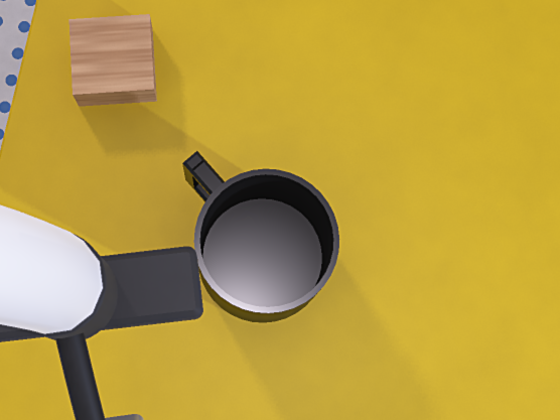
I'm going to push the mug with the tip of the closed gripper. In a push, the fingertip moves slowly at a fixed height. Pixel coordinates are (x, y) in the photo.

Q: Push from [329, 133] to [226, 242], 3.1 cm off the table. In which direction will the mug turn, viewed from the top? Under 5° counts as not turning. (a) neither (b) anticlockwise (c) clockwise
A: b
